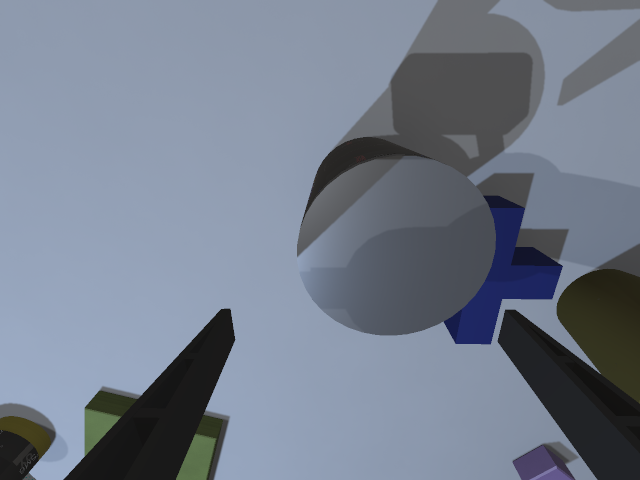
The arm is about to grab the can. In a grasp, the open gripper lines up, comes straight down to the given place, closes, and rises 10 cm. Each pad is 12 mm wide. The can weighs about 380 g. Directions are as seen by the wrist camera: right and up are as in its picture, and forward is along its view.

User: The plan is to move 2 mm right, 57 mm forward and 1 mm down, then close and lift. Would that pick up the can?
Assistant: No.
